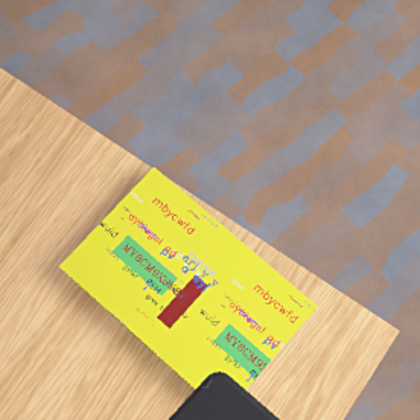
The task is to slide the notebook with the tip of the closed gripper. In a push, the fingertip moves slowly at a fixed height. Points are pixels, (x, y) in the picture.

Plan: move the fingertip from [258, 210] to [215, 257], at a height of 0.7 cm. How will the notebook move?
It slides along with almost no turn.
